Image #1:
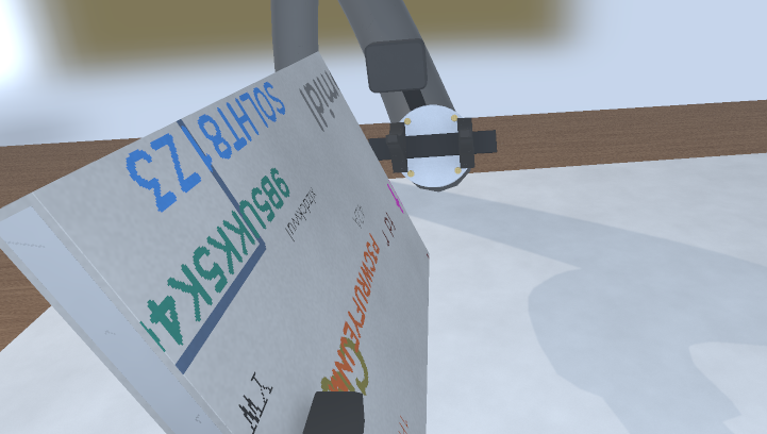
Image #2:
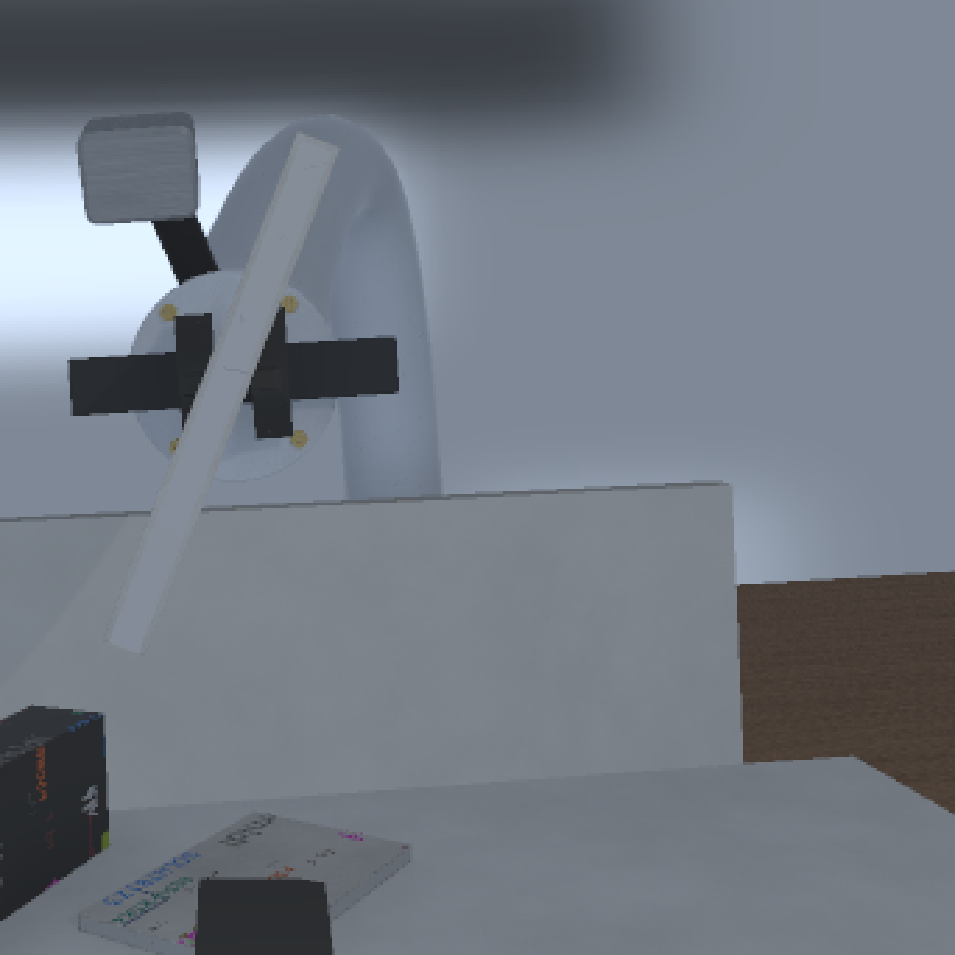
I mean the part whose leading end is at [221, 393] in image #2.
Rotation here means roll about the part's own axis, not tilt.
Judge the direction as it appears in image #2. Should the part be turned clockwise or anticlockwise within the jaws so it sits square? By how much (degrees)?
Anticlockwise, 25°

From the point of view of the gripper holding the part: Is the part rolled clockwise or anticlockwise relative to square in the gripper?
Anticlockwise

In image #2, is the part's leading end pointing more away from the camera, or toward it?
Toward
